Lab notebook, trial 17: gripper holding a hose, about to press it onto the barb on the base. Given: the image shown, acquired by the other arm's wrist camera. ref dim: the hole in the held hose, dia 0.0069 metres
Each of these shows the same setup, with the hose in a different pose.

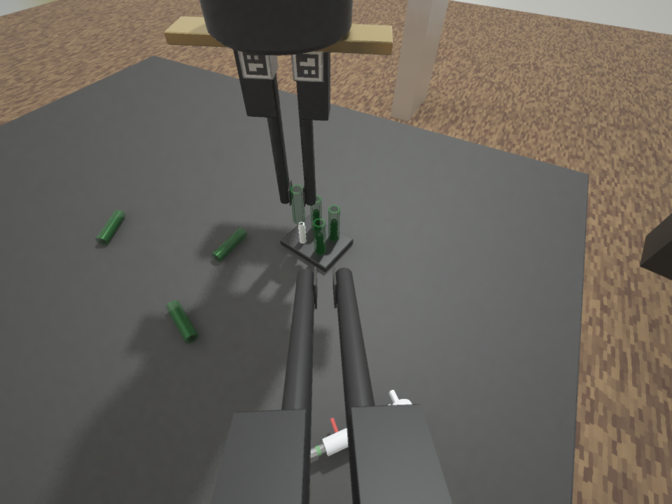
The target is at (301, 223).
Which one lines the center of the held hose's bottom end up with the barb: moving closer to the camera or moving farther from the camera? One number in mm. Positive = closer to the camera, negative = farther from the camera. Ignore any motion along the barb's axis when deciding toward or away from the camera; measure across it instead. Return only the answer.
-1.4
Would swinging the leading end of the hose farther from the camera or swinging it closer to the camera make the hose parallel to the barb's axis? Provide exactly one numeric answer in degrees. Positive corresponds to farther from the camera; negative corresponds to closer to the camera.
-5
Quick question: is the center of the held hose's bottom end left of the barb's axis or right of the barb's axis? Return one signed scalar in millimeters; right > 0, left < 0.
-1.6
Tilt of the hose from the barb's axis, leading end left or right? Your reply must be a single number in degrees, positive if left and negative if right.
+1
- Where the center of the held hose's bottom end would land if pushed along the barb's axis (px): (299, 225)

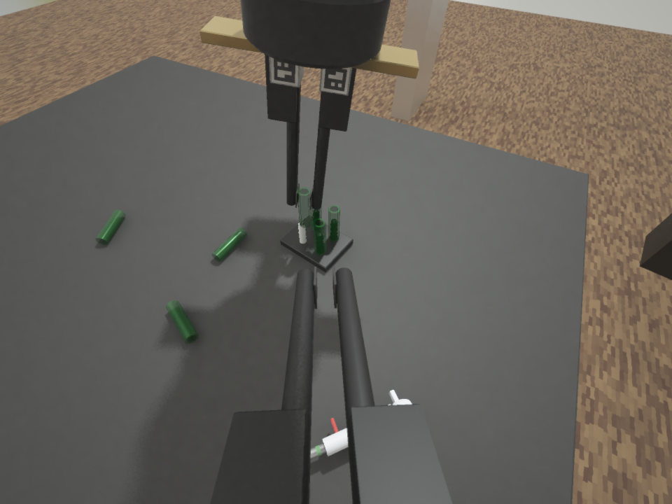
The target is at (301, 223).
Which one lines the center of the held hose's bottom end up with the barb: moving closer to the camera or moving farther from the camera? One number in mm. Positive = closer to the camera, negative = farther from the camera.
-0.8
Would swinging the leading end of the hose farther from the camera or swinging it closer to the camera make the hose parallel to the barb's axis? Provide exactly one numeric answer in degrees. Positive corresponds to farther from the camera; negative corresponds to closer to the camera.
0
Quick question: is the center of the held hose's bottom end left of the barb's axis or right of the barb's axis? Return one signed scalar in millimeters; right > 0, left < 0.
+3.4
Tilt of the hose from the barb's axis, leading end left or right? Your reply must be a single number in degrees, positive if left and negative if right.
+2
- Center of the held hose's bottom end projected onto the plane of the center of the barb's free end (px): (305, 224)

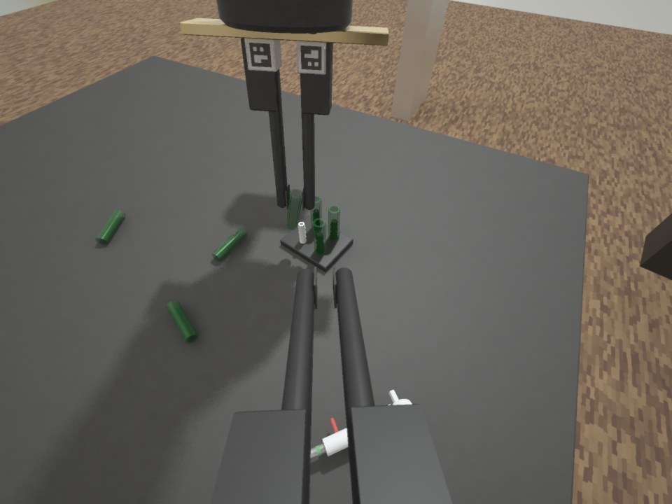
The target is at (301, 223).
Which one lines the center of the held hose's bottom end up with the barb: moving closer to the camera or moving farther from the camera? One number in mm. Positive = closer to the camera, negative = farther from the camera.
-4.6
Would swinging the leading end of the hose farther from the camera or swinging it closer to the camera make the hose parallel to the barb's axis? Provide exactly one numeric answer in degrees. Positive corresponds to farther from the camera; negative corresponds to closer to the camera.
-3
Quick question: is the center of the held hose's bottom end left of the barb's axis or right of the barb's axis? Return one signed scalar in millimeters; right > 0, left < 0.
-8.1
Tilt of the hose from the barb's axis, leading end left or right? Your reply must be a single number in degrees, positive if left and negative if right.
+10
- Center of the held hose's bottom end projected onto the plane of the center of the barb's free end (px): (292, 228)

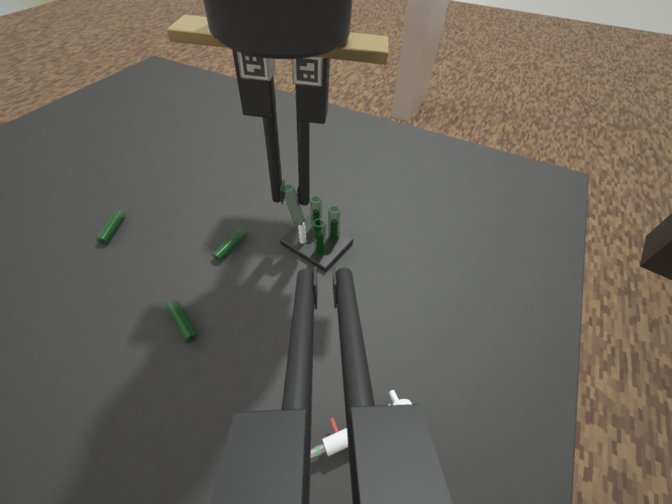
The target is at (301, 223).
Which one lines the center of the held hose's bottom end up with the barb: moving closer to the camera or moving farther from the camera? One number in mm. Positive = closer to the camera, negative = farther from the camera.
+0.6
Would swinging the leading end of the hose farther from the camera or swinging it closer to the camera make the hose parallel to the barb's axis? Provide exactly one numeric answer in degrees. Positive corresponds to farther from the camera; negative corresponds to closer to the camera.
+2
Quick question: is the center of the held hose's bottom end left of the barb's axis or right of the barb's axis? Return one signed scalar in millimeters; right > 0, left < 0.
-1.7
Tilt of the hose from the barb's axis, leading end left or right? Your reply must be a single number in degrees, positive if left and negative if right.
-10
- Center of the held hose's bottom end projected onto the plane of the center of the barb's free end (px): (299, 223)

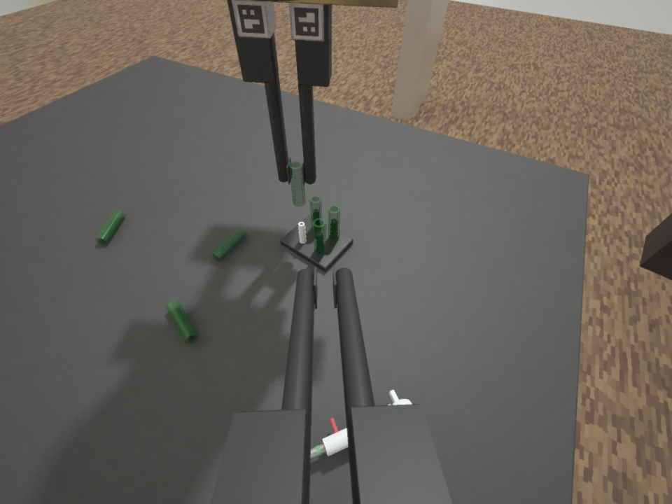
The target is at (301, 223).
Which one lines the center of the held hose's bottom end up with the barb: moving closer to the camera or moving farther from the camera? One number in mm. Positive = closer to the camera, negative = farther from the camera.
0.0
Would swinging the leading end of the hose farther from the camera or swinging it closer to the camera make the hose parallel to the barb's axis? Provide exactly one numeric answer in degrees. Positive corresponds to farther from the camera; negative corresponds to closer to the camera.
0
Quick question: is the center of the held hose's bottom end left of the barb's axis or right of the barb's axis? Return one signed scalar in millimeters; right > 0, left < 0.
0.0
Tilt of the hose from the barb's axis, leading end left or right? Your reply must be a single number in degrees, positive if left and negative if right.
0
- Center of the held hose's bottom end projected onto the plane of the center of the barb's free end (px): (301, 223)

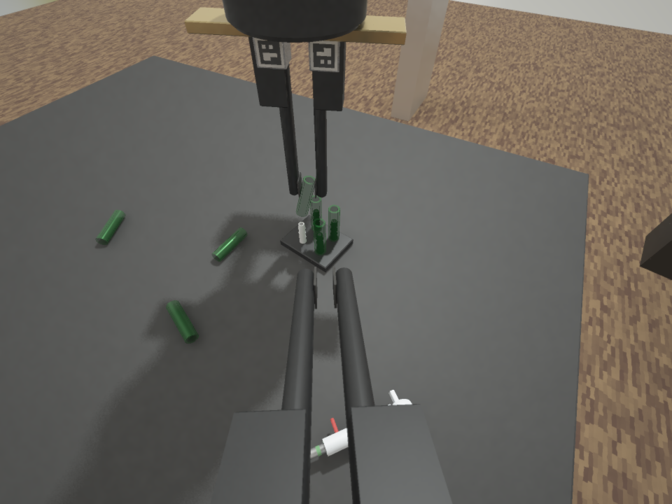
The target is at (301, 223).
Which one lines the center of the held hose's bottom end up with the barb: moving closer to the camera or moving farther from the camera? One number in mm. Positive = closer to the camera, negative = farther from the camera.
+5.0
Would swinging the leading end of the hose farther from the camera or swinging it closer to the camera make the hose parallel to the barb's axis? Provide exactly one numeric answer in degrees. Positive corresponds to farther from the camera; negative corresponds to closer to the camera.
-2
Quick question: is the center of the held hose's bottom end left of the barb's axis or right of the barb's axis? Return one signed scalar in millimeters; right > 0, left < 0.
+1.2
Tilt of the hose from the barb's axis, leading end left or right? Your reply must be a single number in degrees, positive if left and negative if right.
+13
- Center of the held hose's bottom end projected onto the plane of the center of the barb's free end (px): (302, 219)

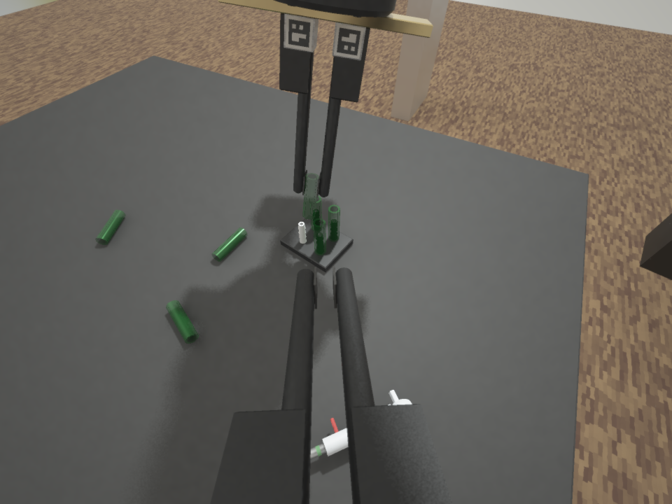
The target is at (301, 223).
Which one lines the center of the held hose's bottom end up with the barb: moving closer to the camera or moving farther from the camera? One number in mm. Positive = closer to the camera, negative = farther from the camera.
-5.0
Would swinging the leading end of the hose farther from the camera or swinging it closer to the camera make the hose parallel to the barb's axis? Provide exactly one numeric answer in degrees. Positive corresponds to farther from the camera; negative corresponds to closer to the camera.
+8
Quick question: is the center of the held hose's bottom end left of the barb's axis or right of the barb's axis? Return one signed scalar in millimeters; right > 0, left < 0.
+6.8
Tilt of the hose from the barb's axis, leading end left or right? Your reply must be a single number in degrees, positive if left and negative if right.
+8
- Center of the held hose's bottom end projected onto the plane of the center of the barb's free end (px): (309, 227)

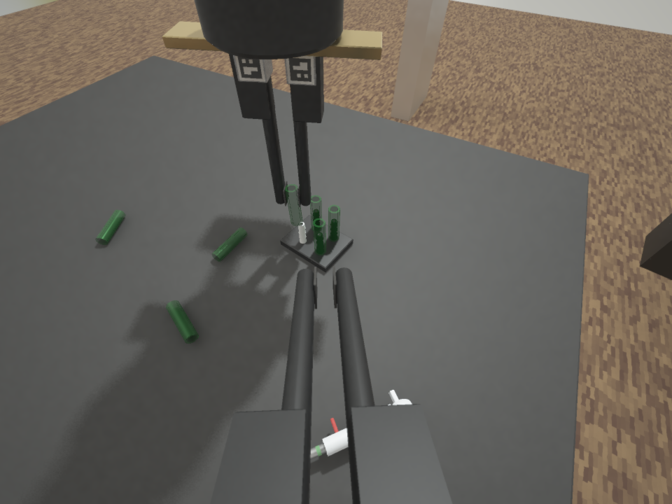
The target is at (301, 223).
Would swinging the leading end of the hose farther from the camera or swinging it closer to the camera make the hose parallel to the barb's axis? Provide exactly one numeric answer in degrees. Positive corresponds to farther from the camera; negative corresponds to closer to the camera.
+2
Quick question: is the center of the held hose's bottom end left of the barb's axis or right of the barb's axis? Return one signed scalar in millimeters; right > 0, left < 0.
-3.7
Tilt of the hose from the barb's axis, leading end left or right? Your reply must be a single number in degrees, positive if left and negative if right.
-2
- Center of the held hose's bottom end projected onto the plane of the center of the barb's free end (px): (297, 224)
